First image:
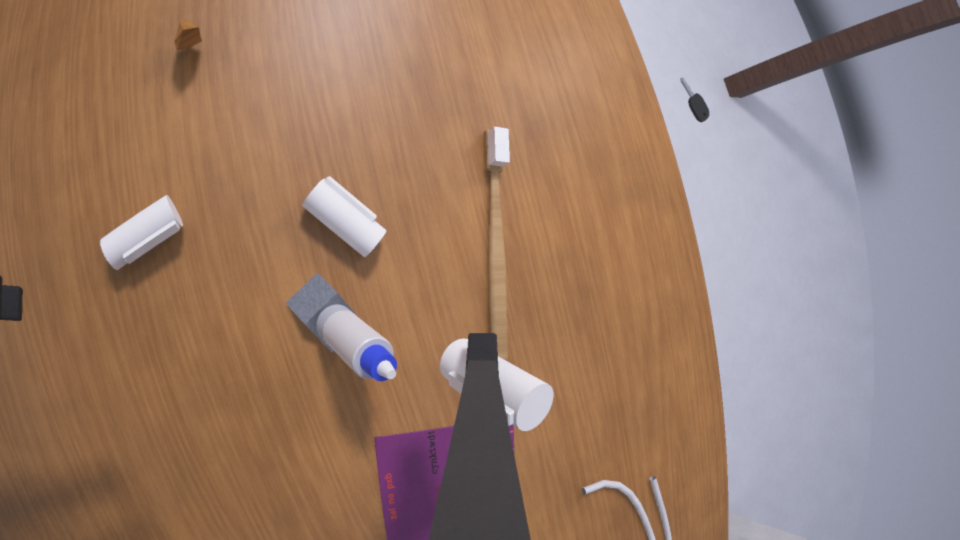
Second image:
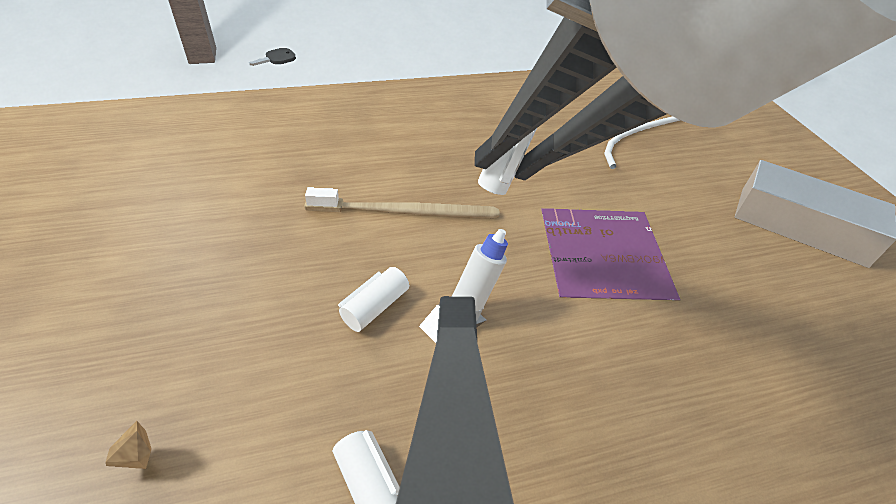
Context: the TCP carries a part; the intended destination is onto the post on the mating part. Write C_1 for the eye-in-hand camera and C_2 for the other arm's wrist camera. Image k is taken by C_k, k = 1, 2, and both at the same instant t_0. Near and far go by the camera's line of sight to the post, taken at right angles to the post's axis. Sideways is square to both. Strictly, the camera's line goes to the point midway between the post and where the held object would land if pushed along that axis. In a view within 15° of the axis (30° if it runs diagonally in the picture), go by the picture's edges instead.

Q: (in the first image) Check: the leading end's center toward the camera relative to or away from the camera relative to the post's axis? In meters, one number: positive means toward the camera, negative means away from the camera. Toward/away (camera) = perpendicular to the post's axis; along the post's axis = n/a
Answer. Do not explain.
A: -0.0098
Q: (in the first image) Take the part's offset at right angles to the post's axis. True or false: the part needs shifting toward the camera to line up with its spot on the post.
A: True
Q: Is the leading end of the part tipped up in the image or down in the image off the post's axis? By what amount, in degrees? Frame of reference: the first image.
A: 0.0 degrees
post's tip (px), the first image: [391, 374]
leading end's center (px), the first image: [457, 359]
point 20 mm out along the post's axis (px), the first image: [419, 398]
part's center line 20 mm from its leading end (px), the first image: [492, 381]
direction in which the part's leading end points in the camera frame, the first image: [-0.65, -0.25, 0.72]
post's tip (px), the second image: [502, 230]
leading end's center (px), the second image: [491, 187]
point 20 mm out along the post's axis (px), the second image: [517, 199]
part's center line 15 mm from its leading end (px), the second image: [502, 163]
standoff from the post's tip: 0.0145 m
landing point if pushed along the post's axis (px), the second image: [481, 209]
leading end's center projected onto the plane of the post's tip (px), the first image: [436, 345]
